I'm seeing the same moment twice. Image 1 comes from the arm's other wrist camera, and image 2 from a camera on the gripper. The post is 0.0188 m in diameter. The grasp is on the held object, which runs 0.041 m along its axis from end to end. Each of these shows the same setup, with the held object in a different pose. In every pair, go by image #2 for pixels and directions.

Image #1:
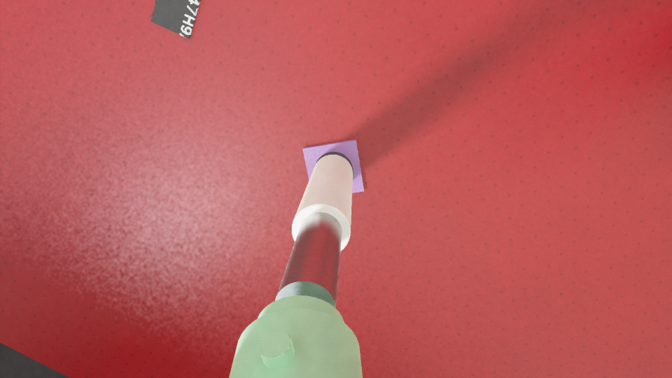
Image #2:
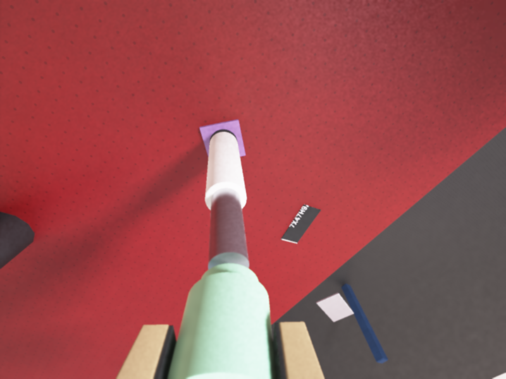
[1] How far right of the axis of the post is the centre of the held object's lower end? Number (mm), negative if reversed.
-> 0.0

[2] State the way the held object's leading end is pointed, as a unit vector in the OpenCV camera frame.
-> [-0.03, -0.44, 0.90]

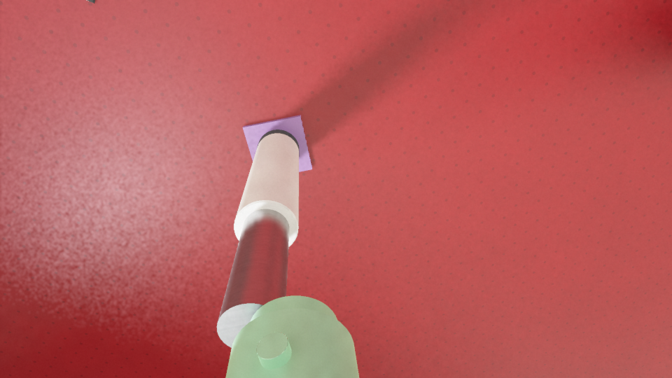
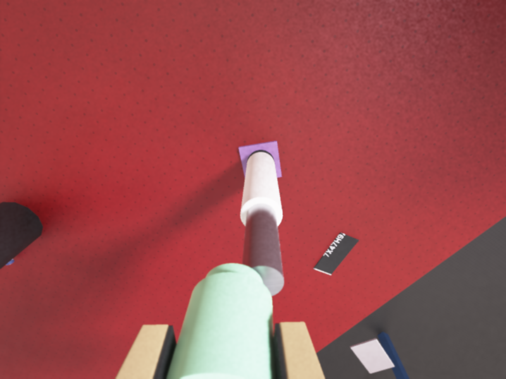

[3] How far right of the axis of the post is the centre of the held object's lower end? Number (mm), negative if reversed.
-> -12.0

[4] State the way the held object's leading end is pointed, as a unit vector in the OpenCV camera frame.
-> [0.02, -0.45, 0.89]

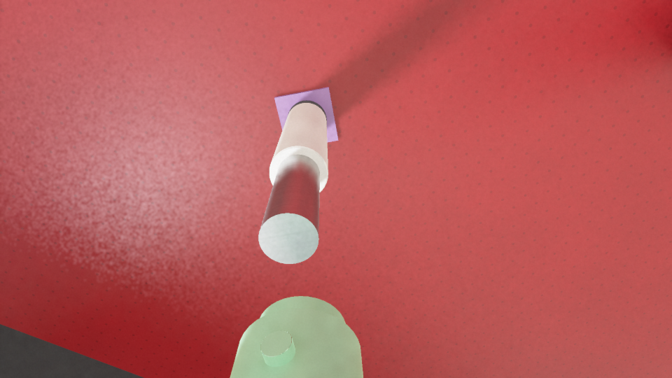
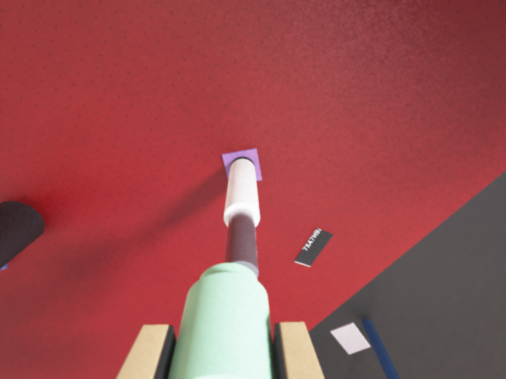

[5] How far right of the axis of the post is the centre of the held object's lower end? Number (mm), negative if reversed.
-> -5.6

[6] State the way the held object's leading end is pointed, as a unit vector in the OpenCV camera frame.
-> [-0.05, -0.46, 0.89]
